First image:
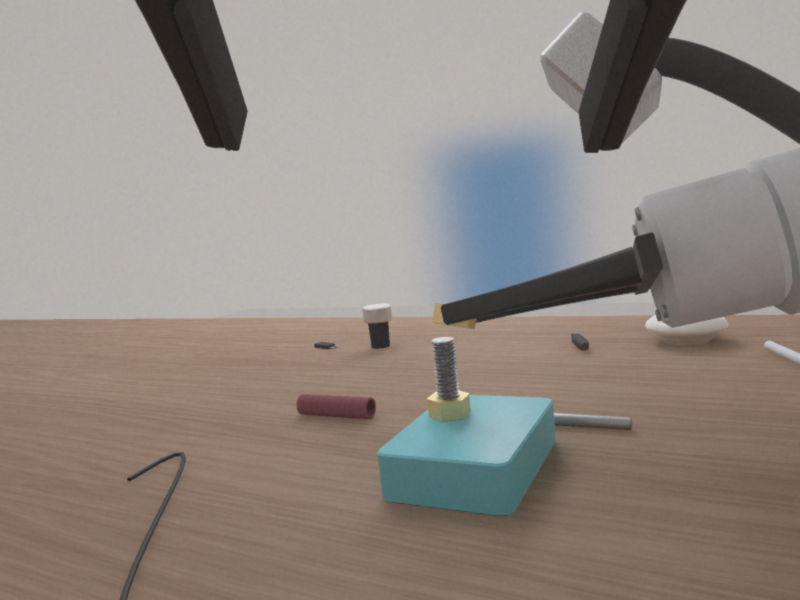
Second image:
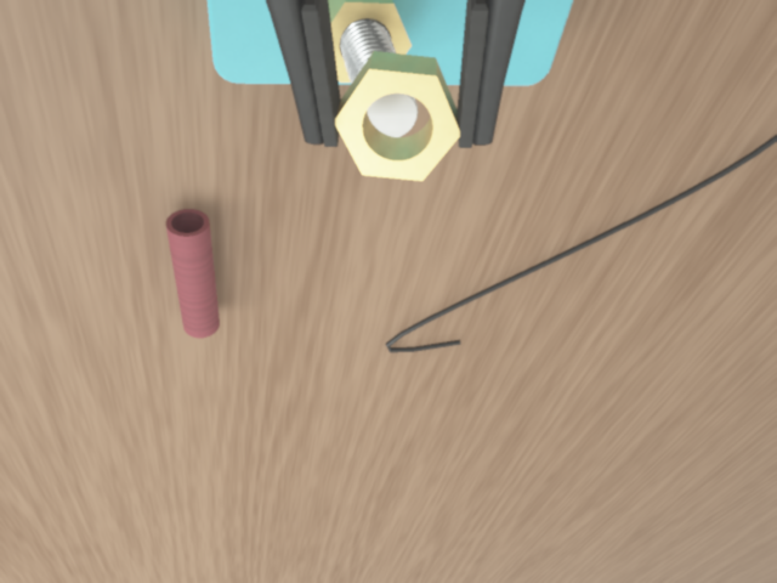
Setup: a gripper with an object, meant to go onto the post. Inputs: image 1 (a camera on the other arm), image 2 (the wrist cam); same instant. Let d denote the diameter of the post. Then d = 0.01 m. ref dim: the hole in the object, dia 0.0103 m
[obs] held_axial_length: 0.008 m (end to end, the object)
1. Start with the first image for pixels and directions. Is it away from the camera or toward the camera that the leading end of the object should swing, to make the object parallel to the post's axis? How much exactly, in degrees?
away, 10 degrees
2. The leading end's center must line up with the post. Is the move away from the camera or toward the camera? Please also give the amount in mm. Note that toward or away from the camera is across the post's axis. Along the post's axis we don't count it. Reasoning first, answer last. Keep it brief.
The first image: leading end at (453,326), post at (442,339)
The second image: leading end at (399,106), post at (390,116)
Let g be the gap along the axis, d the offset away from the first image's camera, and s the offset to the right in the first image
s ≈ 5.1 mm
In the first image it looks 5.1 mm out along the axis: 0.98 g + 0.21 d = 5.1
In the second image it looks 1.8 mm across the axis (right is positive): -1.0 d + 0.01 s = 1.8
Solving: g = 5.6 mm, d = -1.7 mm
=> away, 1.7 mm
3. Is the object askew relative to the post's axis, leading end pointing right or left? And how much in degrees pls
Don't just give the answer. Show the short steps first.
Leading end at (453,326)
10 mm back along its center line: (457,302)
If it were straight, that would be at (451,302)
The difference has a component of 5.8 px right
At about 2.39 px/mm, that's 5.8 / 2.39 = 2.4 mm
Its rear end leans asin(2.4 / 10) = 14° that way, so its leading end points left
=> left, 14 degrees
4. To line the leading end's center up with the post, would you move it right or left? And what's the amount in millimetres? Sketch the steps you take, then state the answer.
Leading end at (453,326), post at (442,339)
Gap along the axis ≈ 5.6 mm
Pushed straight on, it lands at (454,339)
Its miss has a component of 12.0 px right
Scale that way ≈ 2.36 px/mm
Offset = 12.0 / 2.36 = 5.1 mm
=> left, 5.1 mm
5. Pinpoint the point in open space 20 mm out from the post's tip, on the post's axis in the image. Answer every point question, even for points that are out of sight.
(438,293)
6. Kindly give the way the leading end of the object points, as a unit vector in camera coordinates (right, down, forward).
[-0.15, 0.99, -0.02]
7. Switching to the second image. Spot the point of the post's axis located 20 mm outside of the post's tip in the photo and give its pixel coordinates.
(416,192)
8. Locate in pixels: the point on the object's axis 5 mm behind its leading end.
(398,118)
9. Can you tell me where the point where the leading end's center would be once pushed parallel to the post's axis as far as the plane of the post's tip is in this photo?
(392,87)
